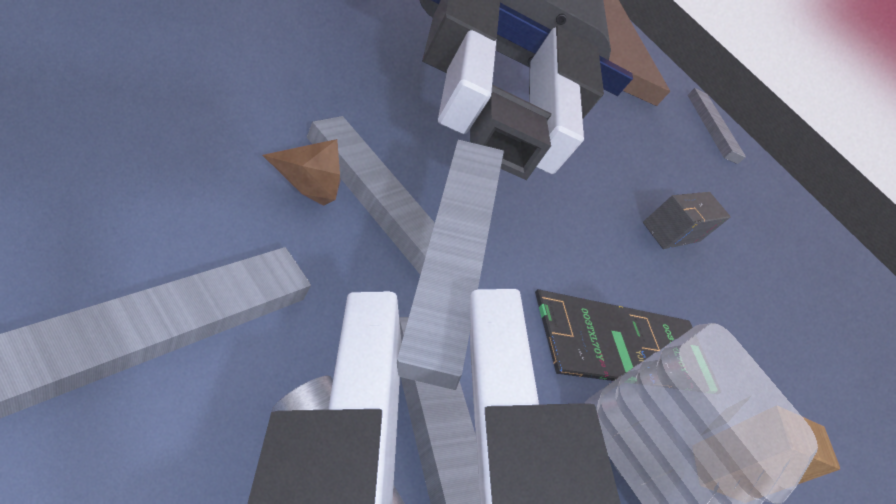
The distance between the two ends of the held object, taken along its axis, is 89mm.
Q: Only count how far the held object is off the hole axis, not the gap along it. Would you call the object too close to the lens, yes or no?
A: Yes
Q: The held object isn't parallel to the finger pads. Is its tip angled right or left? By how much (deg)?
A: 12 degrees right
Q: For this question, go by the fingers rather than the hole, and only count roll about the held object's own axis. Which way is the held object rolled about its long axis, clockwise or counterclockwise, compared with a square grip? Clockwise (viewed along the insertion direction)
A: clockwise
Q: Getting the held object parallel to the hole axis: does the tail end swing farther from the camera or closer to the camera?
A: closer
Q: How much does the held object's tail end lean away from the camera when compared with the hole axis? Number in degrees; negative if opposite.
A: 6
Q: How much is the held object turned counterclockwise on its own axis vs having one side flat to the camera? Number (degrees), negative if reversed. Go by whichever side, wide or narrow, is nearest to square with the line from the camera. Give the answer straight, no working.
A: -1
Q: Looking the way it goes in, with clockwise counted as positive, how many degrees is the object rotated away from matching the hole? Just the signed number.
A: -16
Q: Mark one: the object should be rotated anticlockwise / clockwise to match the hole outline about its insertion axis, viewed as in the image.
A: clockwise
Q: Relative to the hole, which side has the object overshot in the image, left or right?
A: Left
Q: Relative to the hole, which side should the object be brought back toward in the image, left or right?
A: Right
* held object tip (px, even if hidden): (478, 153)
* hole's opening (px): (509, 150)
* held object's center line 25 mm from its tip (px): (467, 202)
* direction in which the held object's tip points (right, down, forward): [0.18, -0.74, 0.64]
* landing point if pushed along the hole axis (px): (478, 140)
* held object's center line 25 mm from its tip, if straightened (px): (478, 196)
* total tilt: 10 degrees
